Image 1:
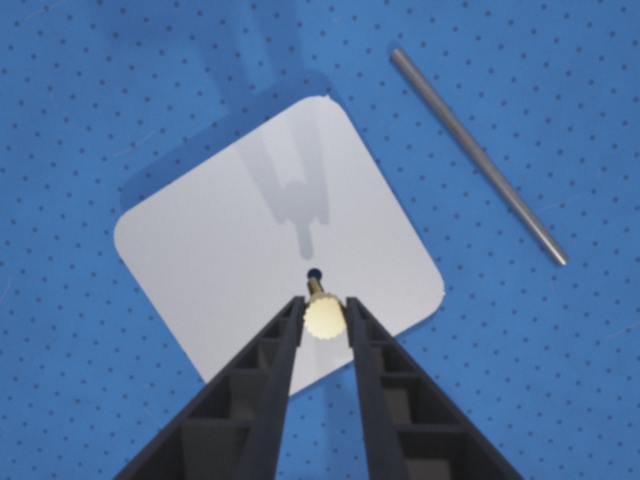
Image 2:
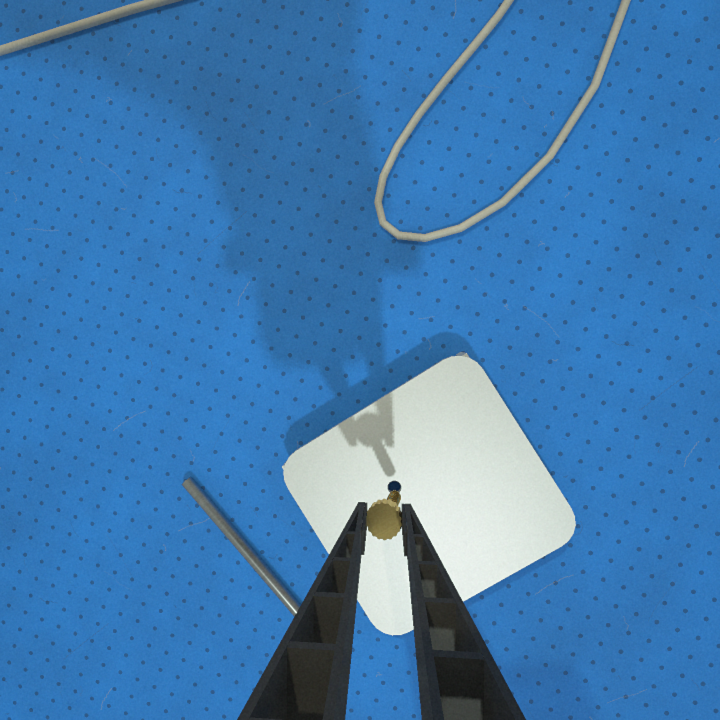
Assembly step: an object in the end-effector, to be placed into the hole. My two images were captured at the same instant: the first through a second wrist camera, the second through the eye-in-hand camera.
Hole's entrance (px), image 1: (314, 275)
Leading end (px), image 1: (313, 284)
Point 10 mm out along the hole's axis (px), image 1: (313, 280)
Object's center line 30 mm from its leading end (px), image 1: (324, 312)
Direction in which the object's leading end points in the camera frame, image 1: [-0.14, -0.22, 0.97]
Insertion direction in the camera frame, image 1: [0.02, -0.13, 0.99]
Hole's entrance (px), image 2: (394, 487)
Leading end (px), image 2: (395, 496)
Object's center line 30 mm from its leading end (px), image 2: (385, 517)
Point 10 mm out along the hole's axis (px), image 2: (394, 495)
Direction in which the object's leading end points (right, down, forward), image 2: [0.23, 0.07, 0.97]
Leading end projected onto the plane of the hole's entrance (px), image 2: (394, 486)
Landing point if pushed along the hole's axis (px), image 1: (314, 276)
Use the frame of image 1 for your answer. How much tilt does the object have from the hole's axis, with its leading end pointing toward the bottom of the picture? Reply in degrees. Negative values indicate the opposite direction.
-6
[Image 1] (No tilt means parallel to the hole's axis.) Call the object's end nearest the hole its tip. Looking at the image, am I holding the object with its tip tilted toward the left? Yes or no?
Yes
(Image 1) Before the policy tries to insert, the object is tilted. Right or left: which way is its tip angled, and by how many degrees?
Left, 9 degrees
